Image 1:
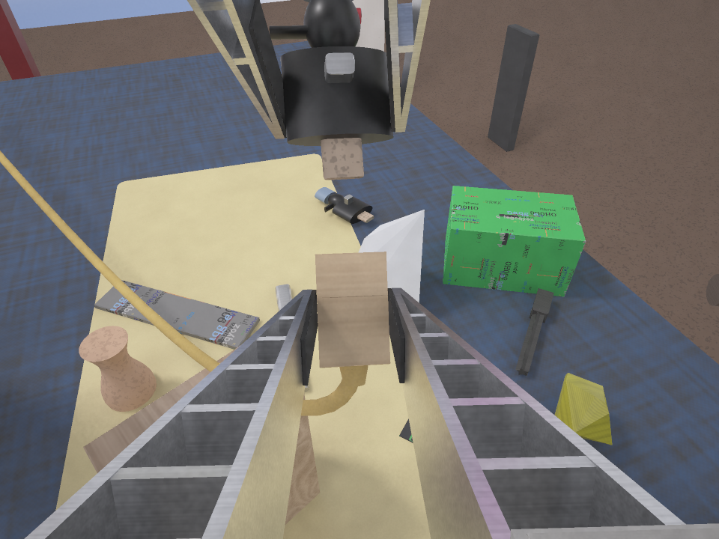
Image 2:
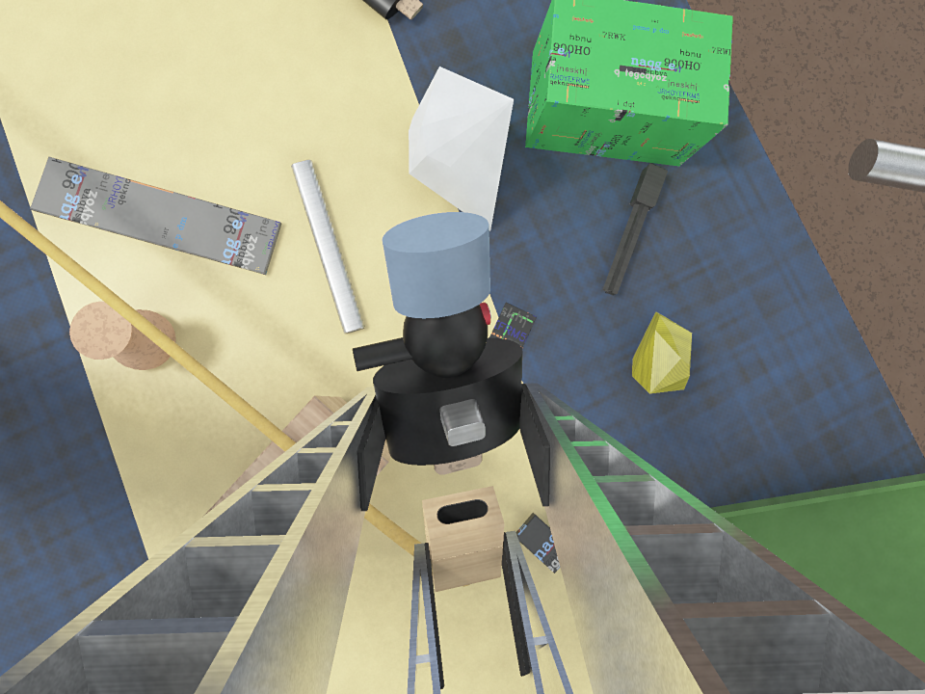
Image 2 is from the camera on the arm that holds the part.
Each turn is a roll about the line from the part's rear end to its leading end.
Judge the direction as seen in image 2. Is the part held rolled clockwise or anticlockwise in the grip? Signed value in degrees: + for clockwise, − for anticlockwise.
-13
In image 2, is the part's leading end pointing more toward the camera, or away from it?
Away
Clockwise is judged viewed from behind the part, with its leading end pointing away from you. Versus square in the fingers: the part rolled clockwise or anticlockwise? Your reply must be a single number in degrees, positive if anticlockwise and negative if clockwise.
+13
